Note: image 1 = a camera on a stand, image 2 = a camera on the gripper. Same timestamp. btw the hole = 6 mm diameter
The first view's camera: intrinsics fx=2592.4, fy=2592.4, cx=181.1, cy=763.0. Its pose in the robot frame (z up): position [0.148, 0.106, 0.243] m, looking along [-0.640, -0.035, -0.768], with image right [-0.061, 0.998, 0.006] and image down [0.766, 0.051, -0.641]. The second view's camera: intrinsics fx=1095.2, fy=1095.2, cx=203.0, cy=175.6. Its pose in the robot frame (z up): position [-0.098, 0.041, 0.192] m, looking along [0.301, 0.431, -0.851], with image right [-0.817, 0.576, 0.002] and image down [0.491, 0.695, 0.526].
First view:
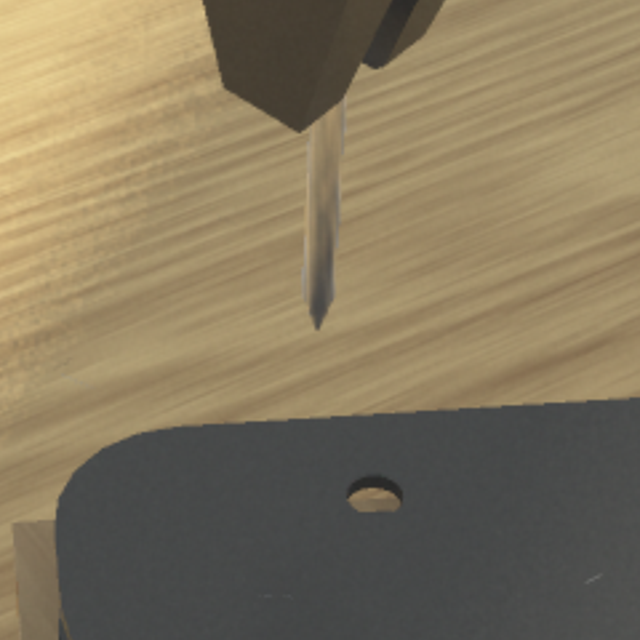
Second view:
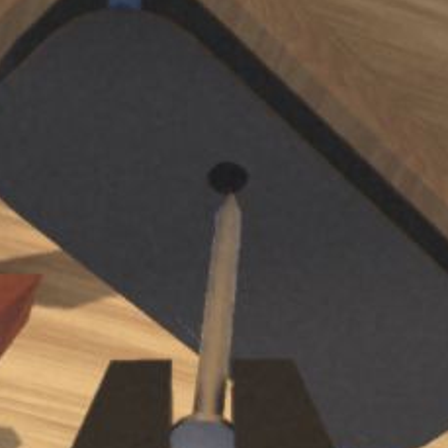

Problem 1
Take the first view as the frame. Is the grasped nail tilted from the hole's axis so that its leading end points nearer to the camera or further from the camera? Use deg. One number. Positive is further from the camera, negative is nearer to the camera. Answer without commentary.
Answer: 6
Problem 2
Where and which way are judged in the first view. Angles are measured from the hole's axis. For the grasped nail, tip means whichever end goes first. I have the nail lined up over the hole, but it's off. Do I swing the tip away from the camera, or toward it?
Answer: Toward the camera.
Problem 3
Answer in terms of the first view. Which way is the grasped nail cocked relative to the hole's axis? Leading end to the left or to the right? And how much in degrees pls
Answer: 0°
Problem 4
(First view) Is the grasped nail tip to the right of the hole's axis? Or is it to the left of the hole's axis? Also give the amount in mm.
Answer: Left, 7.3 mm
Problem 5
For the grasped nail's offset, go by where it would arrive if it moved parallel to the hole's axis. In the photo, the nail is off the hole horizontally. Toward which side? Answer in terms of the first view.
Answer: The left side
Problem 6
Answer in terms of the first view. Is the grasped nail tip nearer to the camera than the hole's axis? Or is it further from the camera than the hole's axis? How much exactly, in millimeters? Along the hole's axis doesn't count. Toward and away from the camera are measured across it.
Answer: Further, 4.9 mm
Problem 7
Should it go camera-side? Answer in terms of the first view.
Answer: Yes.
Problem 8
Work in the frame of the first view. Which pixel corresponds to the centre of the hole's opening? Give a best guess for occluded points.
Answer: (375, 493)
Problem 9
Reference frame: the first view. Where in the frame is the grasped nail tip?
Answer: (317, 328)
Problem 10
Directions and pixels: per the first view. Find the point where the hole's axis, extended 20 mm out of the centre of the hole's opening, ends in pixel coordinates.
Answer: (388, 349)
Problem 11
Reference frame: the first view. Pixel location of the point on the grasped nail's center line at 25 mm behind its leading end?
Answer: (326, 142)
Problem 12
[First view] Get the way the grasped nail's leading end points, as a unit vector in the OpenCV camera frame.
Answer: [0.01, 0.56, 0.83]
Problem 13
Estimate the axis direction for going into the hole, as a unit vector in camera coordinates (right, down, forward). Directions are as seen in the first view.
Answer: [-0.01, 0.64, 0.77]
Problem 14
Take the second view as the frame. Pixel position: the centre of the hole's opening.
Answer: (227, 179)
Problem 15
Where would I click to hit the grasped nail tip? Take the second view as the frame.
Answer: (231, 194)
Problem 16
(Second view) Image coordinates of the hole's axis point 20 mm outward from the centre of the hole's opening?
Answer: (230, 257)
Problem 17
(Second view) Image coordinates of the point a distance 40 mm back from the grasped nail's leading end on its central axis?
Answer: (207, 418)
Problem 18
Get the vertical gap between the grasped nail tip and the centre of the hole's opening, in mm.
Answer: 18.0 mm
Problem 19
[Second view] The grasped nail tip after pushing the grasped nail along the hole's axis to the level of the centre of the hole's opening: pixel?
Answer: (228, 129)
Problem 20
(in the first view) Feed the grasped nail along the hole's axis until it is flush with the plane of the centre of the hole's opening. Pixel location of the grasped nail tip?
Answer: (309, 457)
